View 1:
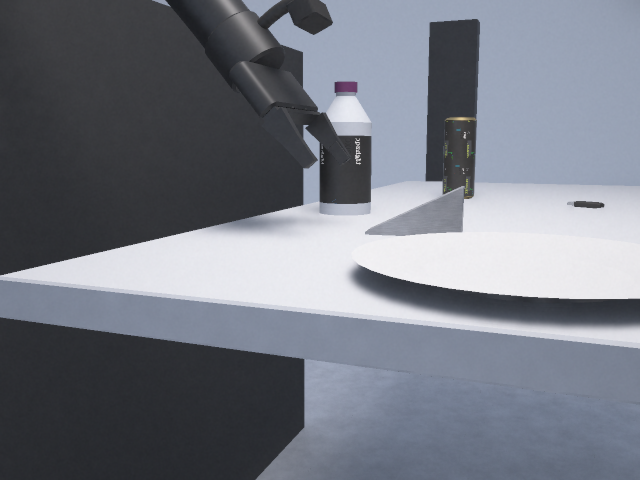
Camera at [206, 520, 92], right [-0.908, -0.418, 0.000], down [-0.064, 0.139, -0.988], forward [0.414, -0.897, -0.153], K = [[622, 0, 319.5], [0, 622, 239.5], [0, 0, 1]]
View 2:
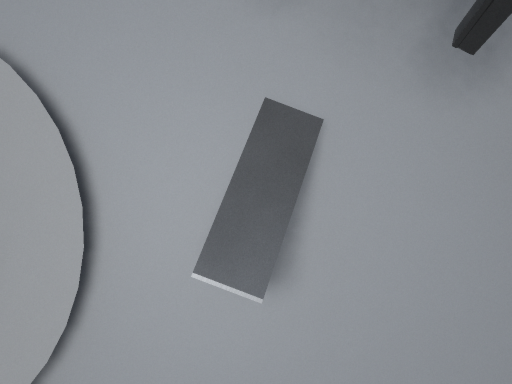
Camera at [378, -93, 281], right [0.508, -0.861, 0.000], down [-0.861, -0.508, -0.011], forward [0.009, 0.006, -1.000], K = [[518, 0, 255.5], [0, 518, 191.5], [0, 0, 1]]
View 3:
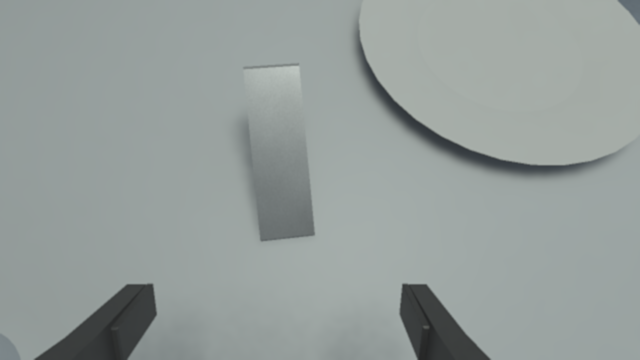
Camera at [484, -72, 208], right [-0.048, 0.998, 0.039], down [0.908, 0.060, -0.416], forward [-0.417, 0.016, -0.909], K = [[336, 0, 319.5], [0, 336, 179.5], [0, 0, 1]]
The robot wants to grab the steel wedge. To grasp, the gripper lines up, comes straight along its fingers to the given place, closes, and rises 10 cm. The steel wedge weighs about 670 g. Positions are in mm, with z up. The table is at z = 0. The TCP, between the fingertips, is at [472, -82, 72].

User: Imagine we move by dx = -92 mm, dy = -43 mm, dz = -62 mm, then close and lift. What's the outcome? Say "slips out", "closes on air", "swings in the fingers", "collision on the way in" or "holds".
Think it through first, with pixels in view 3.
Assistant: Open fingertips: [163, 156] and [305, 158]
Their height above the table: 9 mm
Way in: a finger hits the steel wedge at [305, 175].
Answer: collision on the way in

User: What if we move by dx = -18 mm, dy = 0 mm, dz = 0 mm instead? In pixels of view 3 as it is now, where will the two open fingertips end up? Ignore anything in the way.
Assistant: [167, 251] and [398, 252]

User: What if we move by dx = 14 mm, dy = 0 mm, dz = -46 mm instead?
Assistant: [187, 338] and [377, 337]

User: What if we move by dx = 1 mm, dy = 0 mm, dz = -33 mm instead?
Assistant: [184, 306] and [382, 306]

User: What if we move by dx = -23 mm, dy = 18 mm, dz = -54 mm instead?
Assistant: [239, 266] and [405, 267]

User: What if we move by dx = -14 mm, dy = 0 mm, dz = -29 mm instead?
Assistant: [188, 272] and [383, 272]
